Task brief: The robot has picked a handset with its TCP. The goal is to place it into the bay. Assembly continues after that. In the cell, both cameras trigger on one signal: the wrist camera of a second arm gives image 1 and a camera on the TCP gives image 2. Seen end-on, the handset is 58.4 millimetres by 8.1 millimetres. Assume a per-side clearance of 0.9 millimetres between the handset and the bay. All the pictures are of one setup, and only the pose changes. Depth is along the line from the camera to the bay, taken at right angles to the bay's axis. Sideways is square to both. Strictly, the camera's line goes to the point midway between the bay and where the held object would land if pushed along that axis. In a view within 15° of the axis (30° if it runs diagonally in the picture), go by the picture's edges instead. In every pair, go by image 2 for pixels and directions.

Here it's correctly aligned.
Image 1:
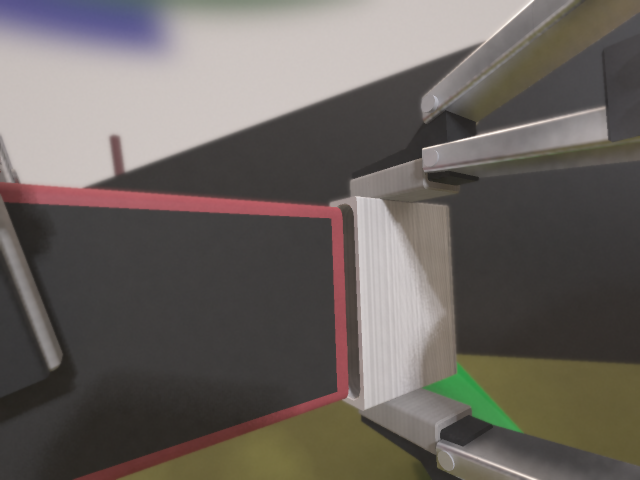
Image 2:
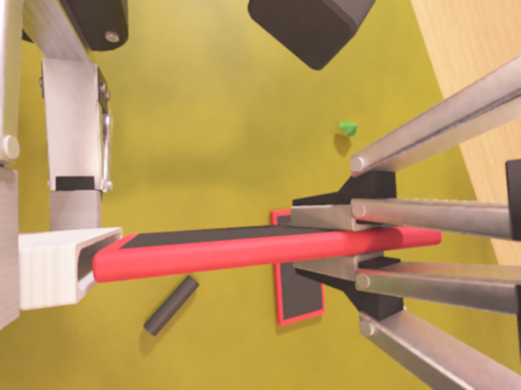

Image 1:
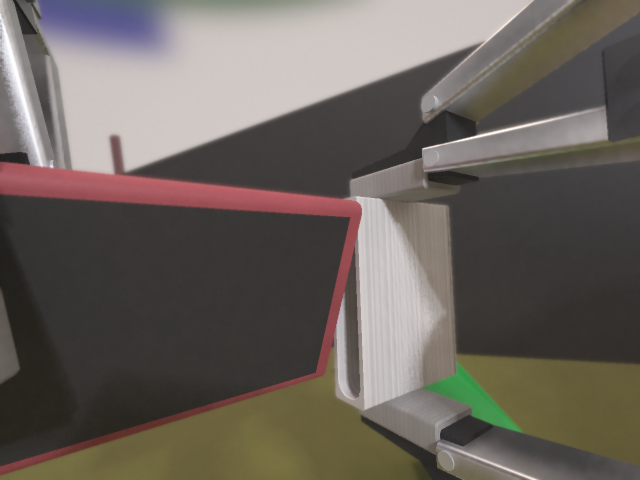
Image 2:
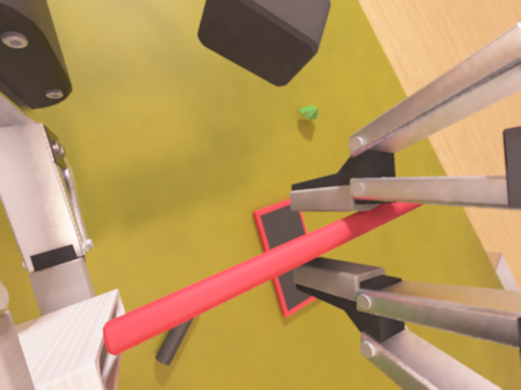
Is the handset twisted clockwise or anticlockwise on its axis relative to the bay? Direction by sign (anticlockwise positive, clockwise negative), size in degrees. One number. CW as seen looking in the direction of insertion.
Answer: -21
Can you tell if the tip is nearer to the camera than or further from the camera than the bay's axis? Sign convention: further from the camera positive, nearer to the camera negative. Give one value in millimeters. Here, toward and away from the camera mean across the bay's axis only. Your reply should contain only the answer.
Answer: -2.1
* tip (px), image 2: (125, 335)
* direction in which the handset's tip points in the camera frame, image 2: [-0.87, 0.29, -0.40]

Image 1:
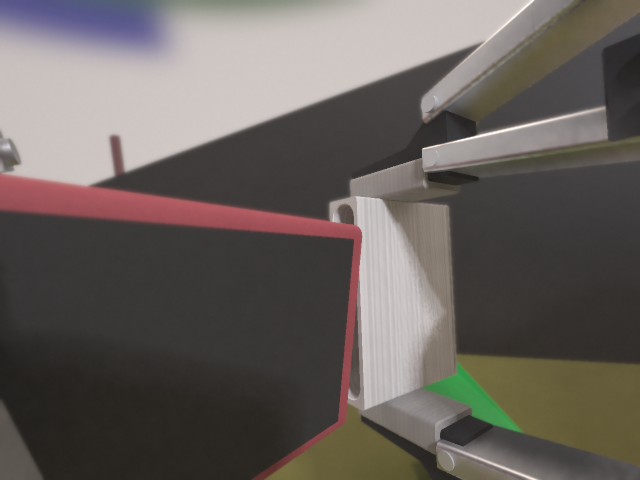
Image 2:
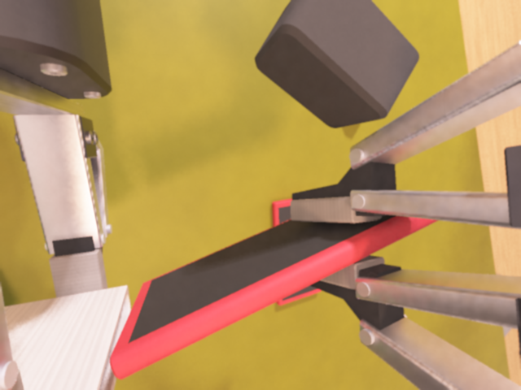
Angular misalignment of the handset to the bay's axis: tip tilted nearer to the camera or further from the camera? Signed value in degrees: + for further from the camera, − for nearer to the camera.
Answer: 11
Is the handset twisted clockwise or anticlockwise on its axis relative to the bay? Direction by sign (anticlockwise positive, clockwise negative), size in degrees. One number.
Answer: -7
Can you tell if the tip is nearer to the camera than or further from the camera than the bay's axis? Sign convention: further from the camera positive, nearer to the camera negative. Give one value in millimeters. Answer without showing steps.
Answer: 2.1
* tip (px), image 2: (133, 319)
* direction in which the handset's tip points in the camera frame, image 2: [-0.91, 0.36, -0.21]

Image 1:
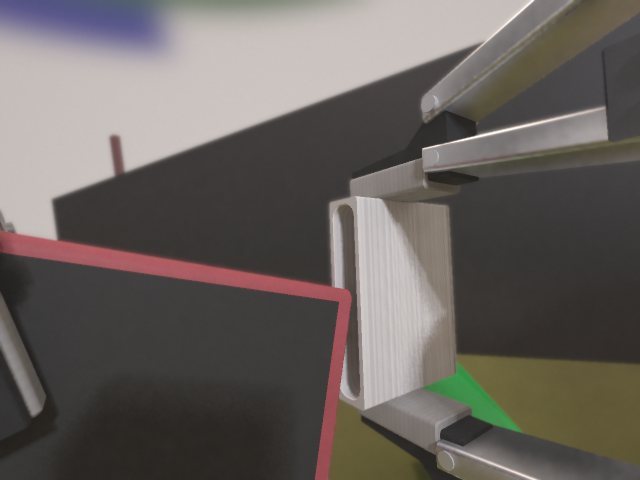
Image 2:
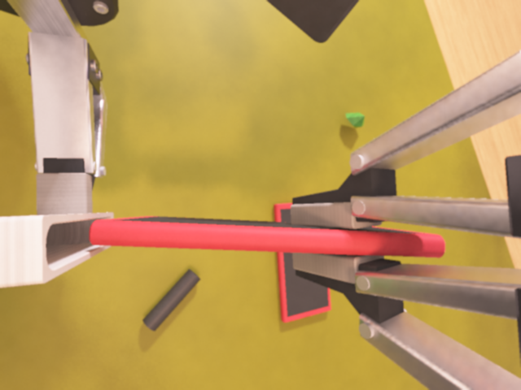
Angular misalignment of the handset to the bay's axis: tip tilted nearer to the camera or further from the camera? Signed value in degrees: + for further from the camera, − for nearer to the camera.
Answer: 12
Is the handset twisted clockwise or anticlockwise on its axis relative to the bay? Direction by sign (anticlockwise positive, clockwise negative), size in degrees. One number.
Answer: 0
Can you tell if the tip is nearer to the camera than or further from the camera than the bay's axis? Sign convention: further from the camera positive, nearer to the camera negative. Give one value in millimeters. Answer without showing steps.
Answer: 25.1
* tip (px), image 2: (126, 227)
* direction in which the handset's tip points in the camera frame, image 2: [-1.00, -0.05, -0.08]
